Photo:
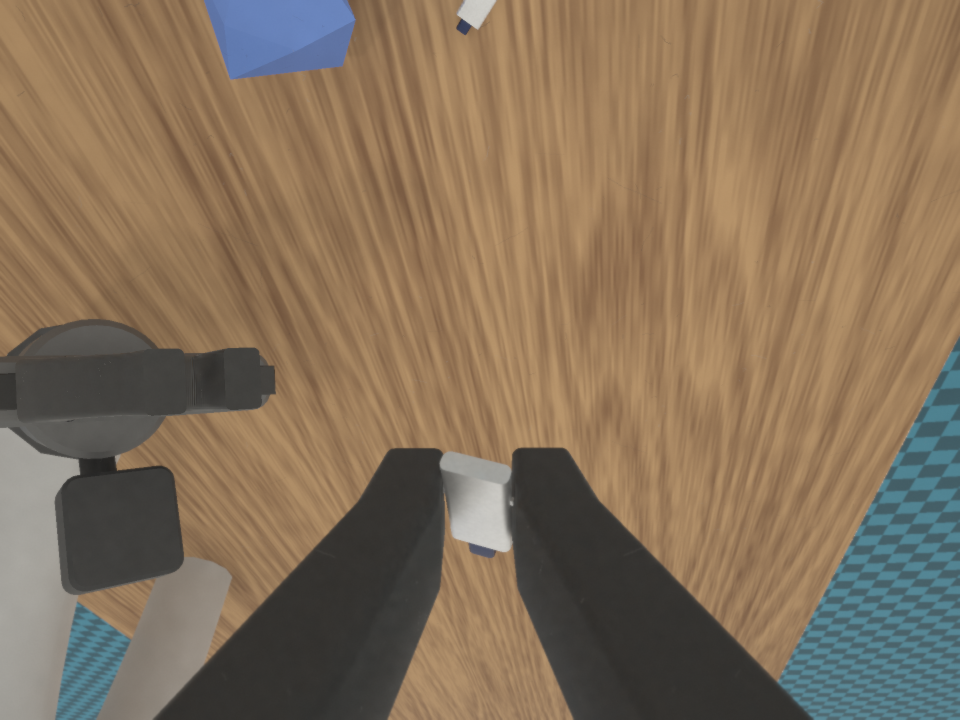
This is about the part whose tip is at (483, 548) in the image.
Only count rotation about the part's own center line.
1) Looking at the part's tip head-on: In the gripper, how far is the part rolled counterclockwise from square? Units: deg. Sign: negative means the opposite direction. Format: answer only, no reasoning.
+18

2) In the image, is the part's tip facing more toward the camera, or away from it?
away

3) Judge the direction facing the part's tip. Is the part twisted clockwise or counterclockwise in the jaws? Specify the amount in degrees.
counterclockwise, 18°
